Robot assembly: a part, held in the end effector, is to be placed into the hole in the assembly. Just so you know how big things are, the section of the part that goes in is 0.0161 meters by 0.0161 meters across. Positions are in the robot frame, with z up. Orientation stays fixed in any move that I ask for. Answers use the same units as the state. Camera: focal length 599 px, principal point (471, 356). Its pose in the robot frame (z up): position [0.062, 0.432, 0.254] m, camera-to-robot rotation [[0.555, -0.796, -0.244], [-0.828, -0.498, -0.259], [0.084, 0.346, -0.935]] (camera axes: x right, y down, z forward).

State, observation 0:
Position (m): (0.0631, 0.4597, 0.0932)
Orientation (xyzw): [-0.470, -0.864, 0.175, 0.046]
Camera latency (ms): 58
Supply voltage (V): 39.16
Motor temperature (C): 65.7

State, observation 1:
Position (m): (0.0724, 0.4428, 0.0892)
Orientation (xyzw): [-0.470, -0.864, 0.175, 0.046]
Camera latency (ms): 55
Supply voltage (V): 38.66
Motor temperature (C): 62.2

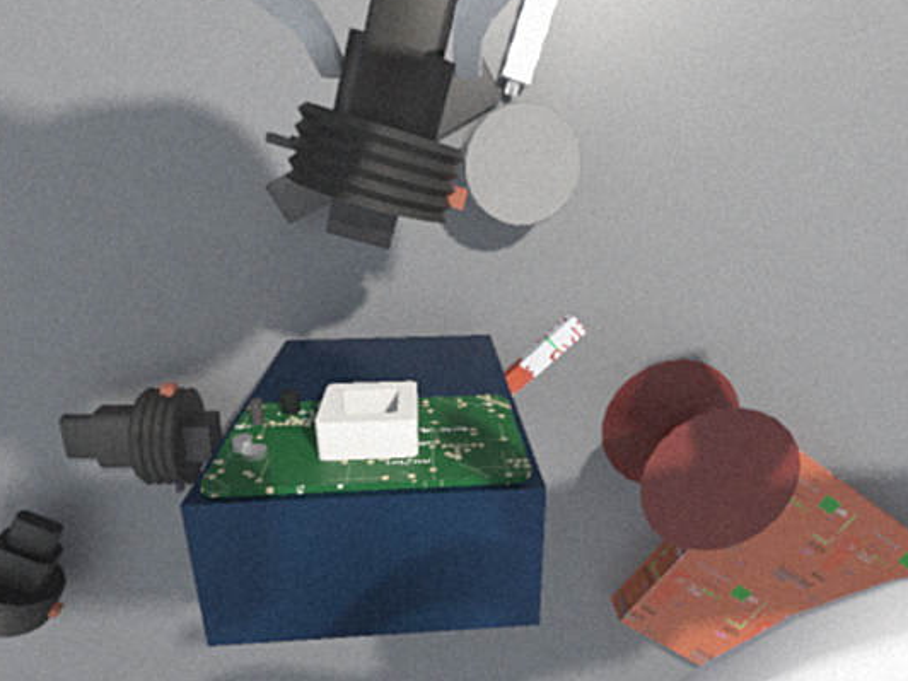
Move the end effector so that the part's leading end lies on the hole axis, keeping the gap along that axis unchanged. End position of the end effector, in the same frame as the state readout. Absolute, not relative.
(0.0724, 0.4428, 0.0911)
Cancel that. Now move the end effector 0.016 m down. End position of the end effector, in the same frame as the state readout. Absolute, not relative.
(0.0724, 0.4428, 0.0732)
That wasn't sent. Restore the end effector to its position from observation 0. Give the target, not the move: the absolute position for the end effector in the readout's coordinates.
(0.0631, 0.4597, 0.0932)
